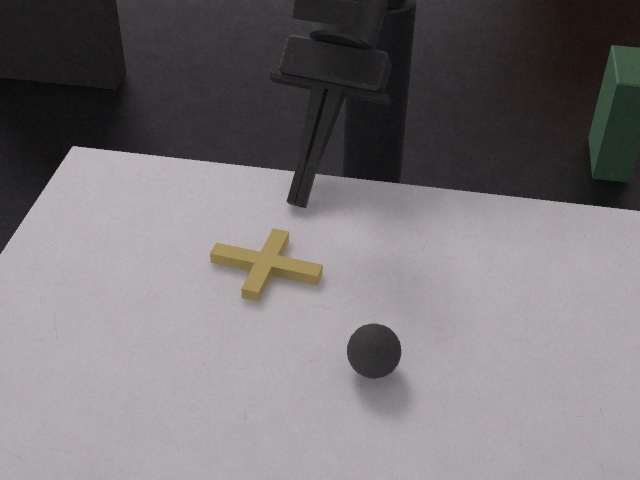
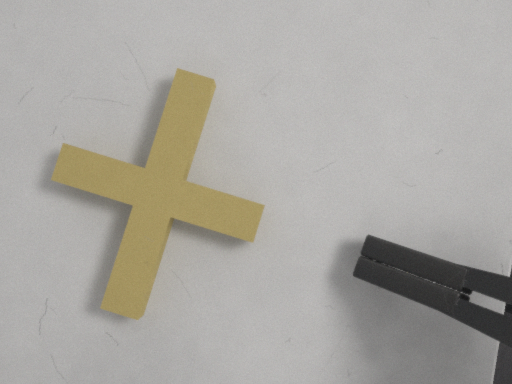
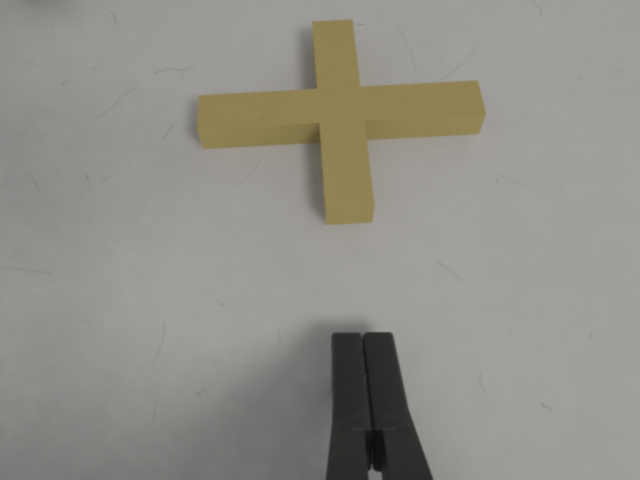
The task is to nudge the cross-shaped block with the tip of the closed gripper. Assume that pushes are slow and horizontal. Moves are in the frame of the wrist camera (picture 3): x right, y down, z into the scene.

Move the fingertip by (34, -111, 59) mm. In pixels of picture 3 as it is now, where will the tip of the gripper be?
(436, 40)

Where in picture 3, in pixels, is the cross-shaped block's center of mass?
(340, 114)

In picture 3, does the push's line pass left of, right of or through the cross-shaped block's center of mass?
Right of it

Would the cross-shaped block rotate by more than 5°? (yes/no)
yes

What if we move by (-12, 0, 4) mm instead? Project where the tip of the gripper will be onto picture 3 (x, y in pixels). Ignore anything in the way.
(321, 348)
